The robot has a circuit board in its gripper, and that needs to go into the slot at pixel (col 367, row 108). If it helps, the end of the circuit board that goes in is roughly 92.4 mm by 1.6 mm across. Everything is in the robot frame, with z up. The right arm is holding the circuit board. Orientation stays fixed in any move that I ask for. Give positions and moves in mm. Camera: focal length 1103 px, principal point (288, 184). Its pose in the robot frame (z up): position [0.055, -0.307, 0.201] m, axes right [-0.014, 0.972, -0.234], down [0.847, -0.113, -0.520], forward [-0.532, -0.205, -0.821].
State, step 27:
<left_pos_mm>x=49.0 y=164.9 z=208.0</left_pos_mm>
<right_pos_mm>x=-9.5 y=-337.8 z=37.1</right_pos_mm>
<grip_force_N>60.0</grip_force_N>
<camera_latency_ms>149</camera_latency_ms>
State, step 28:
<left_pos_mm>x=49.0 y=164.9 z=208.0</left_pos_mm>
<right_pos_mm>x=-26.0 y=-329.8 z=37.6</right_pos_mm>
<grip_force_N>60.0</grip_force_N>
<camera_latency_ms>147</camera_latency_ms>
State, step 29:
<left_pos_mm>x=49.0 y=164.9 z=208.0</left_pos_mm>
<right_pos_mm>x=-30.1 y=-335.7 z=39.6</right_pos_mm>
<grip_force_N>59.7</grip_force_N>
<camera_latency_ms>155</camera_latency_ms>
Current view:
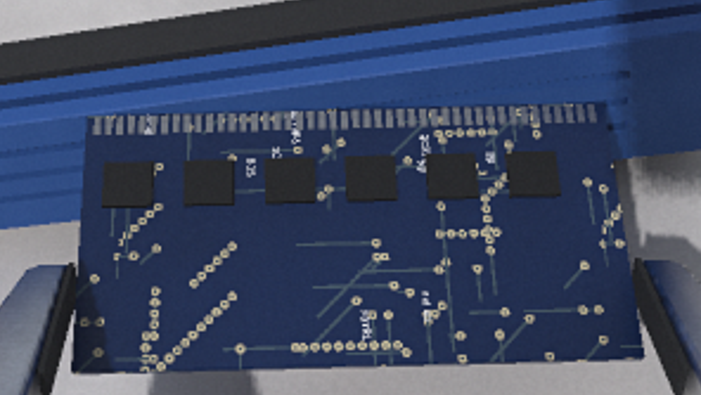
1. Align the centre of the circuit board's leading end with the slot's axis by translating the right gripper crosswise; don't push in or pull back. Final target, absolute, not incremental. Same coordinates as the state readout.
x=-30.1 y=-332.5 z=34.1
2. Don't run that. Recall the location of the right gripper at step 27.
x=-9.5 y=-337.8 z=37.1
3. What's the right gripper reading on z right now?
39.6
